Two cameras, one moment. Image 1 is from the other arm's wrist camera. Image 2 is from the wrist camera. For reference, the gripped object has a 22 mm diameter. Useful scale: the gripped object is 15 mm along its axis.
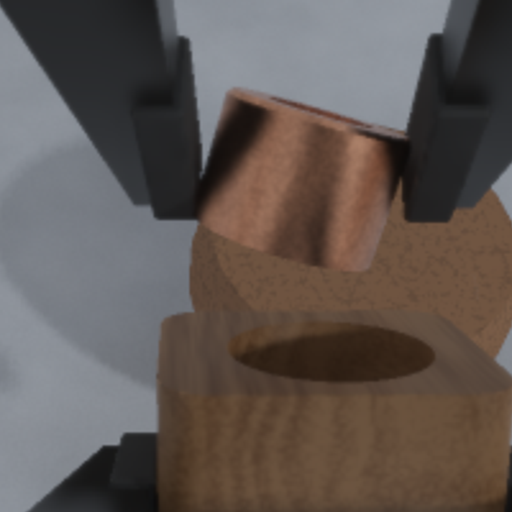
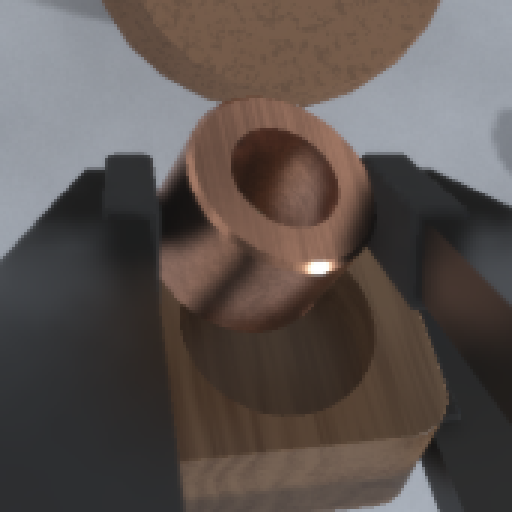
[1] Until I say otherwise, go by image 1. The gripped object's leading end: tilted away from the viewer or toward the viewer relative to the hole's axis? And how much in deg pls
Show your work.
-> If it were straight, the gripped object would be seen about 80° from end-on
It's seen about 79° from end-on
Its rear end leans 80 - 79 = 1° toward the viewer, so its leading end points away from the viewer
So: 1 degree away

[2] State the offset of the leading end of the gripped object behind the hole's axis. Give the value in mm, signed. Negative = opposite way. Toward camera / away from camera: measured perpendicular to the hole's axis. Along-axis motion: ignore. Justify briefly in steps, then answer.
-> Image 1: leading end at (280, 237), hole at (329, 348)
Image 2: leading end at (234, 244), hole at (276, 319)
Let g be the gap along the axis, d the offset away from image 1's camera, and s the offset to the right in image 1
s ≈ -6.1 mm
In image 1 it looks 13.0 mm out along the axis: 0.96 g + 0.29 d + 0.01 s = 13.0
In image 2 it looks 7.0 mm out along the axis: 0.48 g + 0.84 d + 0.25 s = 7.0
Solving: g = 12.7 mm, d = 2.9 mm
So: 2.9

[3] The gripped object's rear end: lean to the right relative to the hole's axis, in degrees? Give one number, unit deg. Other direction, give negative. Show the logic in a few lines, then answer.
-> Leading end at (280, 237)
10 mm back along its center line: (306, 155)
If it were straight, that would be at (282, 152)
The difference has a component of 24.1 px to the right
At about 8.69 px/mm, that's 24.1 / 8.69 = 2.8 mm
Its rear end leans asin(2.8 / 10) = 16° that way, so its leading end points to the left
So: 16
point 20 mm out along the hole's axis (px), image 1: (335, 179)
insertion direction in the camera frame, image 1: [0.01, 0.97, 0.25]
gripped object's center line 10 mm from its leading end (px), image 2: (267, 200)
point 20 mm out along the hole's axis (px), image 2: (296, 233)
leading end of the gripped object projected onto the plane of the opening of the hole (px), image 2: (226, 297)
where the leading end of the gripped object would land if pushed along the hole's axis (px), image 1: (278, 340)
